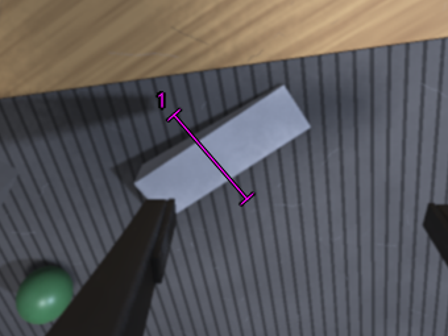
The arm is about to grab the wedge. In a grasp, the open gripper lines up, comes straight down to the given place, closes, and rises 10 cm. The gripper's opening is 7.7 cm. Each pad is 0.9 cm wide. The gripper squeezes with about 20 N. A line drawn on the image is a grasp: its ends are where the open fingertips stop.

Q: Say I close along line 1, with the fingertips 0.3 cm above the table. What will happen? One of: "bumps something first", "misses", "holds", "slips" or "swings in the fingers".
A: holds
